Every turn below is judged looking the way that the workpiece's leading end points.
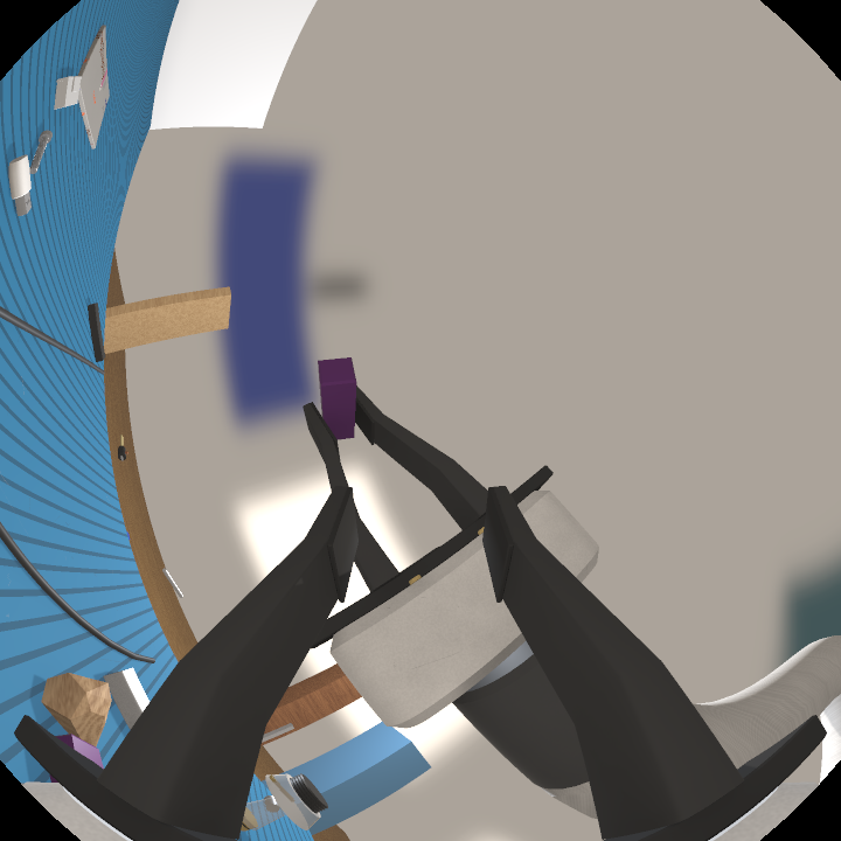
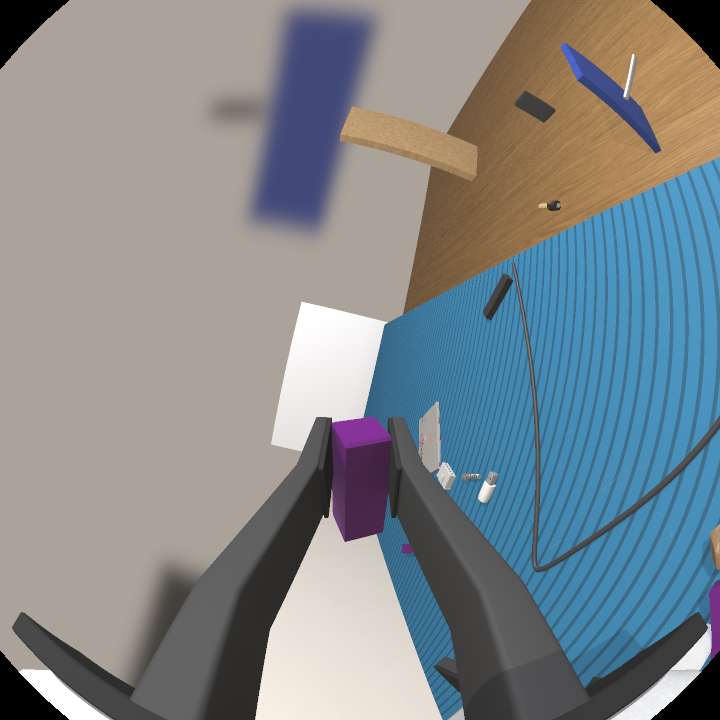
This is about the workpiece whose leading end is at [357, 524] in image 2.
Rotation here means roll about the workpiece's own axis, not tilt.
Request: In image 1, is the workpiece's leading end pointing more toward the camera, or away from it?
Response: toward
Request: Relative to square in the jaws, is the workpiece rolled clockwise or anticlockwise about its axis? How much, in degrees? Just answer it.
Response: anticlockwise, 21°
